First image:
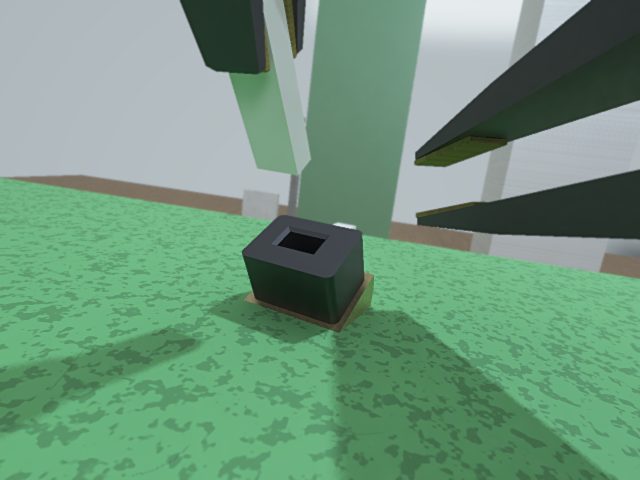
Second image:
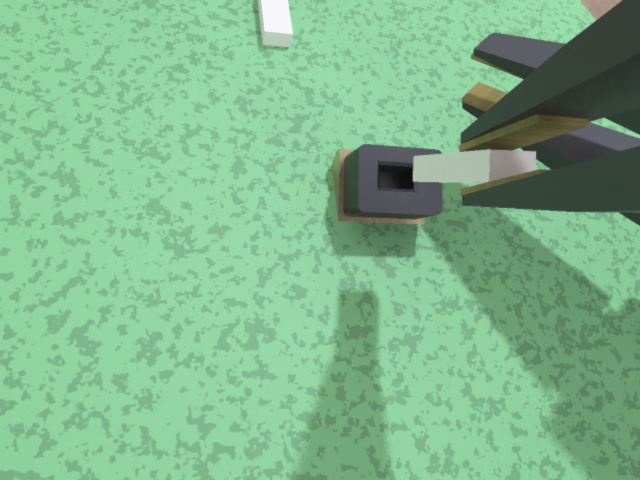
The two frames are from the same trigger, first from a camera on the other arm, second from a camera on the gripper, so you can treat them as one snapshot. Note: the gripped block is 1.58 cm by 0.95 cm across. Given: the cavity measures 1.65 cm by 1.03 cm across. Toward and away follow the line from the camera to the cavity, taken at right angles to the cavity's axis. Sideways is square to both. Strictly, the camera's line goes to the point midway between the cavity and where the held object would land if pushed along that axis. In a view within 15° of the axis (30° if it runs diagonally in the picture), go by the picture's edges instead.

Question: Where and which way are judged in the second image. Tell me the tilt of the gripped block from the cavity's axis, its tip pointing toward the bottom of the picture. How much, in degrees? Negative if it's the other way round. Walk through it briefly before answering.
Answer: Tip at [431, 169]
30 mm back along its center line: [475, 168]
If it were straight, that would be at [472, 153]
The difference has a component of 14.6 px toward the bottom of the picture
At about 3.06 px/mm, that's 14.6 / 3.06 = 4.8 mm
Its rear end leans asin(4.8 / 30) = 9° that way, so its tip points toward the top of the picture
Final answer: -9
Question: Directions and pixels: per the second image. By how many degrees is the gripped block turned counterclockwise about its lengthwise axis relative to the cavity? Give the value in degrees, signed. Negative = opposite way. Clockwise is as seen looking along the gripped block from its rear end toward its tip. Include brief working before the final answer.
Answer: Across its tip, its midline runs from [431, 182] to [432, 156]
Matched to the cavity, that would run from [430, 182] to [432, 156]
So it's rolled about 2° counterclockwise
Final answer: 2
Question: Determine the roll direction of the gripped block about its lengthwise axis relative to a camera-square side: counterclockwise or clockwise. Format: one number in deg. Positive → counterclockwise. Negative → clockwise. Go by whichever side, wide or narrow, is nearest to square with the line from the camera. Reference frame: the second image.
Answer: -3
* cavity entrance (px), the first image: [300, 239]
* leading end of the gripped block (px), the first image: [284, 164]
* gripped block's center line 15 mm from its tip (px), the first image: [274, 123]
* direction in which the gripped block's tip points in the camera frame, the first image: [0.13, 0.70, 0.70]
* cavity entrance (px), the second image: [398, 176]
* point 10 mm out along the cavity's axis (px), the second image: [407, 173]
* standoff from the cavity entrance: 33.5 mm
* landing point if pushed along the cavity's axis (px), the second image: [398, 182]
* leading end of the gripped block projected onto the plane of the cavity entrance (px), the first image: [297, 243]
